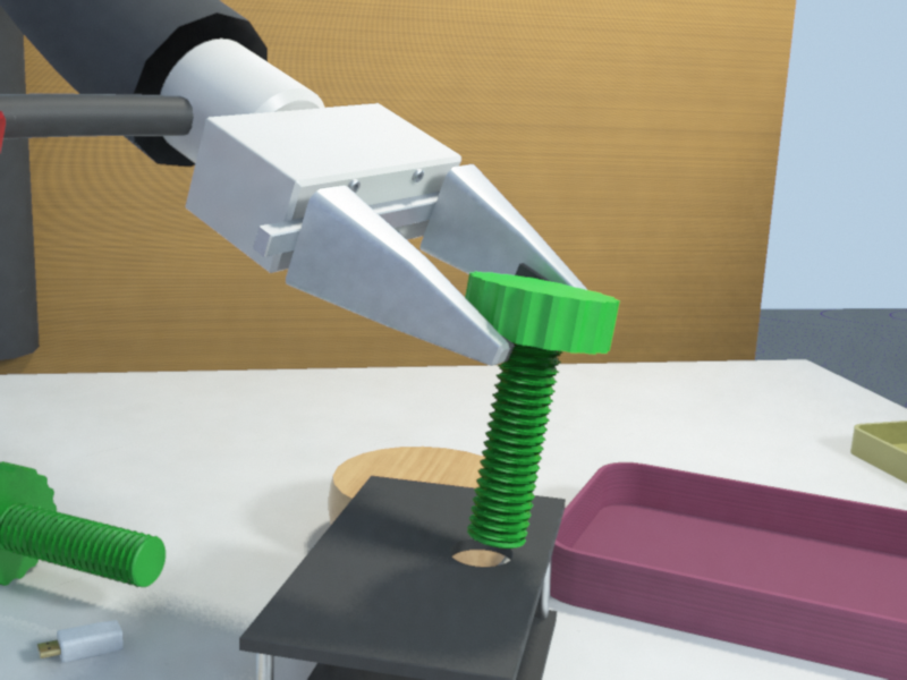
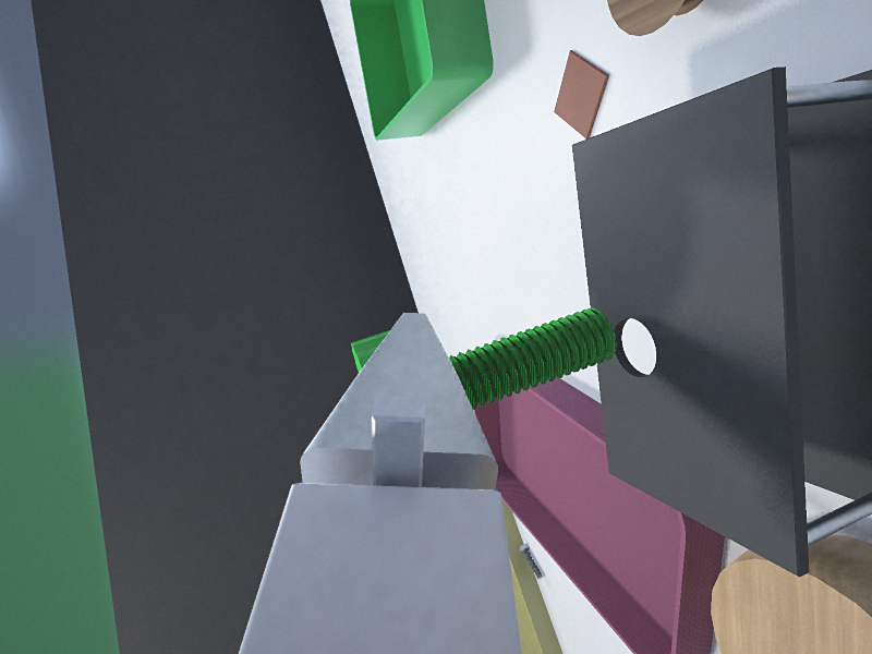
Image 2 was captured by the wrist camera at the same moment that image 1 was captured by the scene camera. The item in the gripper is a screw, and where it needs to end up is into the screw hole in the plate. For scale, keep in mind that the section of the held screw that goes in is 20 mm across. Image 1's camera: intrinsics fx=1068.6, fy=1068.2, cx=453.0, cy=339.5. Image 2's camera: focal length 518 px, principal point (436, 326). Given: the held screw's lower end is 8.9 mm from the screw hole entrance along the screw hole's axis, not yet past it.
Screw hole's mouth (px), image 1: (481, 552)
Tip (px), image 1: (495, 537)
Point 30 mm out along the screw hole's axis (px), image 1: (486, 468)
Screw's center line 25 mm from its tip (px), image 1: (509, 464)
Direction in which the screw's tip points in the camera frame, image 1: [-0.18, 0.97, 0.15]
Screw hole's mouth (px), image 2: (633, 347)
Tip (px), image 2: (600, 333)
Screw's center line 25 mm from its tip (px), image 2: (537, 355)
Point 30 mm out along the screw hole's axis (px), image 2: (561, 367)
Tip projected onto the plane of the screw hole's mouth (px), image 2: (620, 327)
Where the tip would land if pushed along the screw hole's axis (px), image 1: (494, 562)

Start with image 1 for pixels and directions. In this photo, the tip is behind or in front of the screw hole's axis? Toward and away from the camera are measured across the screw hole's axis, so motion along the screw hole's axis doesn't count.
In front

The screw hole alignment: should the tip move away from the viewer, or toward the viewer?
Away

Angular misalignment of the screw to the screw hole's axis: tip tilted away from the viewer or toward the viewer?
Toward

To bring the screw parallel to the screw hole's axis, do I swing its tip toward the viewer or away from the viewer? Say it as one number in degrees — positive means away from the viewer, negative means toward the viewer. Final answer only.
5.6

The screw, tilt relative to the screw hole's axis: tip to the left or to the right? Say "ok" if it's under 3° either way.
Left

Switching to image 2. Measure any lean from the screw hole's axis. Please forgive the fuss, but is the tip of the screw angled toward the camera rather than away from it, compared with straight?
Yes

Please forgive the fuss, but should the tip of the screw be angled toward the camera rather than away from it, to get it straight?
No

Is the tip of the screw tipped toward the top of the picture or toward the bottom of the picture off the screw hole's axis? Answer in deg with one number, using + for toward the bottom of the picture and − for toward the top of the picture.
-4.5

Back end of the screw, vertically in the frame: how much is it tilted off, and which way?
4.5°, down
